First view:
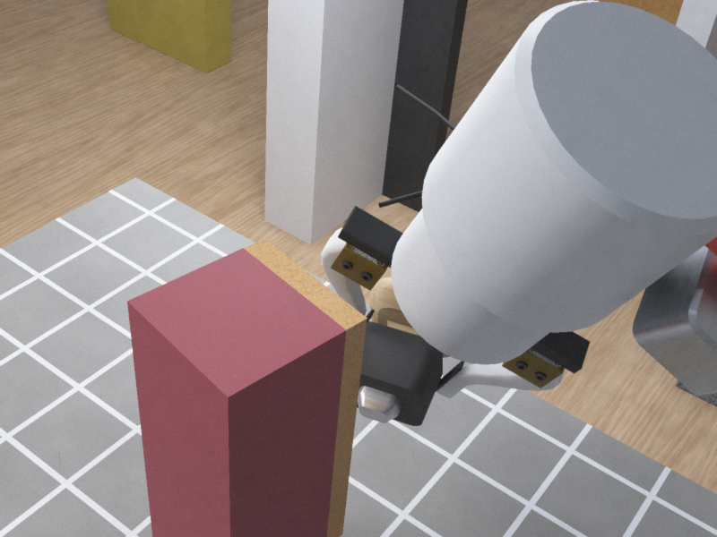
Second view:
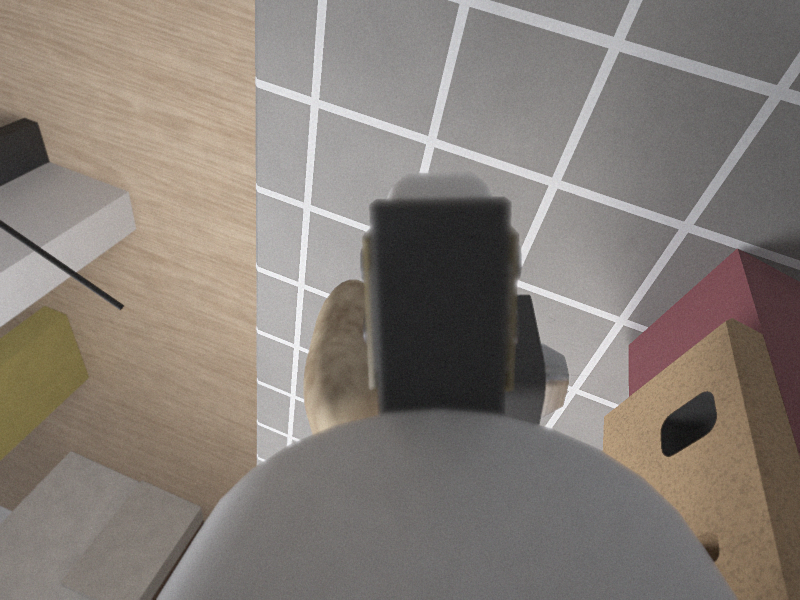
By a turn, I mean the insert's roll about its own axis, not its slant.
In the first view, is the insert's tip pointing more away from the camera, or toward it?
Toward
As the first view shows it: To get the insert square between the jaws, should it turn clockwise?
Yes
